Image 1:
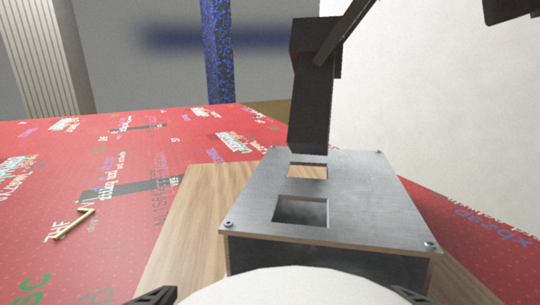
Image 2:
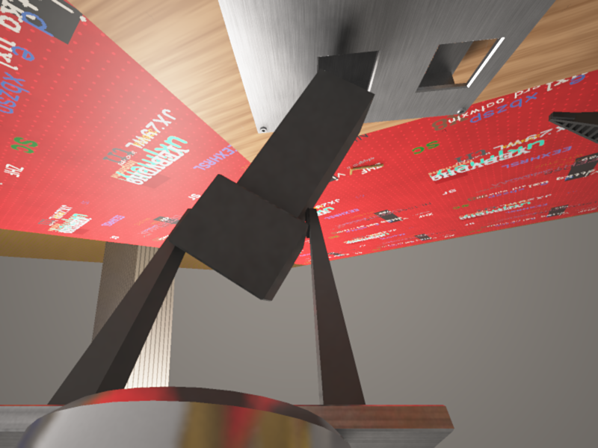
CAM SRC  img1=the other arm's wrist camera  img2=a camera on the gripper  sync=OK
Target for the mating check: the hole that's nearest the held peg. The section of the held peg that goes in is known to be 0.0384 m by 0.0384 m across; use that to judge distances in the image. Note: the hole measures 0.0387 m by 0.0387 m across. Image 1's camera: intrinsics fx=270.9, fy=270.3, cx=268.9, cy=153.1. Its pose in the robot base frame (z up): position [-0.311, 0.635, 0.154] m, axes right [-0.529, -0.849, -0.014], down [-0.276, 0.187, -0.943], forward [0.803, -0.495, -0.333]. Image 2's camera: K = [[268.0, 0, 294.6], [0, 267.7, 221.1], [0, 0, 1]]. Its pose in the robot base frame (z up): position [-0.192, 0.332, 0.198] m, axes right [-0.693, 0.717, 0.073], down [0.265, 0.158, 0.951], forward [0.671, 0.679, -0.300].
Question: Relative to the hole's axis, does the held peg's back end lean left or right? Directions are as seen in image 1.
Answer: Right
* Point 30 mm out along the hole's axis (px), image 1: (308, 141)
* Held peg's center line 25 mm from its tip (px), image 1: (310, 126)

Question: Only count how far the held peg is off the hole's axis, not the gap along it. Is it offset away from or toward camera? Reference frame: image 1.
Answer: Away
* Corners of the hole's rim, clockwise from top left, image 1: (290, 161), (326, 163), (326, 178), (285, 176)
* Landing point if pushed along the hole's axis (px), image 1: (307, 167)
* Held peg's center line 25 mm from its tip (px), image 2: (324, 128)
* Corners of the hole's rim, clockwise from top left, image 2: (318, 58), (379, 51), (367, 96), (317, 101)
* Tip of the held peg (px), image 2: (342, 102)
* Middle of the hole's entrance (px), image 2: (345, 79)

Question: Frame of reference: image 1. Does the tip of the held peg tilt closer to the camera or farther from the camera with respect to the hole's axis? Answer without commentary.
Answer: Closer

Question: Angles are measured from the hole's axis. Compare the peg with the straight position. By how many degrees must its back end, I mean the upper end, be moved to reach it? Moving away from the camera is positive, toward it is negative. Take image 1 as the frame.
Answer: -35°
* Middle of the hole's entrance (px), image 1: (307, 169)
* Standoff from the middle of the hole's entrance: 19.5 mm
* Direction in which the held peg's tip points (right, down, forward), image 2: [0.51, -0.82, 0.26]
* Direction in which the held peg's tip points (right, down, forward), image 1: [-0.13, 0.96, -0.25]
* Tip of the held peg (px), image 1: (307, 149)
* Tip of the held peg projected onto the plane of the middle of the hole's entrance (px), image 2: (338, 80)

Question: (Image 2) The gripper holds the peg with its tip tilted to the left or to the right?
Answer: The tip is tilted to the right.

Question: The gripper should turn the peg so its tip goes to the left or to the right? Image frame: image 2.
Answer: So the tip goes to the left.
